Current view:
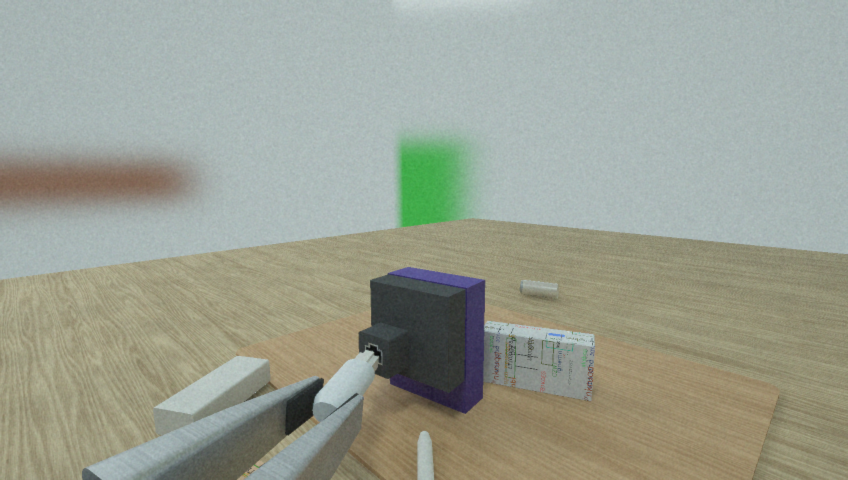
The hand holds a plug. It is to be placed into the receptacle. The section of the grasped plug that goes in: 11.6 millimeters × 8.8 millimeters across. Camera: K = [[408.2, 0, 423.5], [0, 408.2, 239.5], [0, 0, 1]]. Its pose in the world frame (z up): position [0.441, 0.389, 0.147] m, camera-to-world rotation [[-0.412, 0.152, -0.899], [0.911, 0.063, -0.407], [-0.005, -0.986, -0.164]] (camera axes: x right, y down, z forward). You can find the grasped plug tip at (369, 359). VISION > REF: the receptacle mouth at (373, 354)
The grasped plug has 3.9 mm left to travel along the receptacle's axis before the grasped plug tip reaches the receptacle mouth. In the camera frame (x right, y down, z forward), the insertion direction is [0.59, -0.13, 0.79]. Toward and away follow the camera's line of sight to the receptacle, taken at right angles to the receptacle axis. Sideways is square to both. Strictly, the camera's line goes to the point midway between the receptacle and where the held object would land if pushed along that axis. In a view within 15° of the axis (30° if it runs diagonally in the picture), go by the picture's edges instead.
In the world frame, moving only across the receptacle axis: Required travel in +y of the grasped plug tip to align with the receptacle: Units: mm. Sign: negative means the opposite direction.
0

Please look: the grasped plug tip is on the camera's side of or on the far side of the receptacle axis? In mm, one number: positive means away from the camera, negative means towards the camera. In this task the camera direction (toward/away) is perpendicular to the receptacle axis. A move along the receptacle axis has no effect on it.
+1

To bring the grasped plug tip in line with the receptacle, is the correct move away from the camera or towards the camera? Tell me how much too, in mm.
Towards, 1 mm

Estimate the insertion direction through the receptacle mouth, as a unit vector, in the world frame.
[-0.98, 0.21, 0.00]

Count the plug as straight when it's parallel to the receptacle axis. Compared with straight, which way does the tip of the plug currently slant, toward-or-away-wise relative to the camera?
Away from the camera

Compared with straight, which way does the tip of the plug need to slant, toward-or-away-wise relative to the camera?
Toward the camera

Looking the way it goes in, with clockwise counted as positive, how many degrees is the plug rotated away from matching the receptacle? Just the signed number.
+8

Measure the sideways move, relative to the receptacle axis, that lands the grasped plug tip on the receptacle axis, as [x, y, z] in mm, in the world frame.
[0.0, 0.0, 1.4]

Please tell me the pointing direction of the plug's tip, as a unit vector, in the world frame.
[-0.98, -0.20, 0.00]

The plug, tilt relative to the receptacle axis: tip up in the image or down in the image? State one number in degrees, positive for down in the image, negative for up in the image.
-13

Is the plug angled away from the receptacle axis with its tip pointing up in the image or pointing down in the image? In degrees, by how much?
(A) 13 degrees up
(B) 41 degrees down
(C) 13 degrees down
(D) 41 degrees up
A
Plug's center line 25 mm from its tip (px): (352, 380)
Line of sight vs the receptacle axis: 49 degrees
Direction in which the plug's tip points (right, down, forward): [0.22, -0.16, 0.96]
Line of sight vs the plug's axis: 33 degrees
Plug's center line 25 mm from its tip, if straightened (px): (335, 376)
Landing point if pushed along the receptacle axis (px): (373, 357)
